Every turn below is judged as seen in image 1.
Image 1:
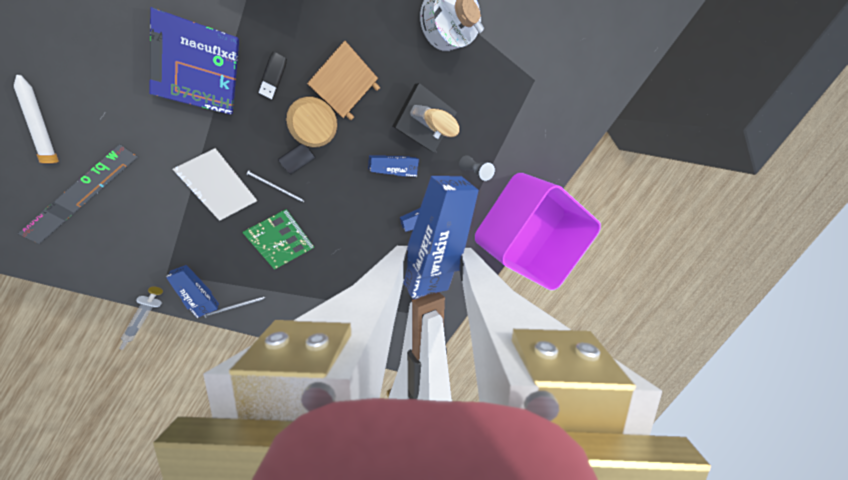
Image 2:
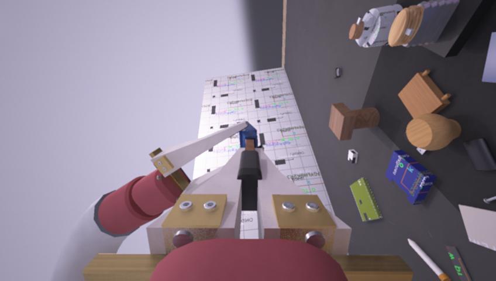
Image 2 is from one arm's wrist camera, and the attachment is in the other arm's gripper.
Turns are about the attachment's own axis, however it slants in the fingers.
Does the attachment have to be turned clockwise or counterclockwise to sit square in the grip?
clockwise

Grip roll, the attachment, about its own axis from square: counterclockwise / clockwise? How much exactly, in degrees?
30° counterclockwise
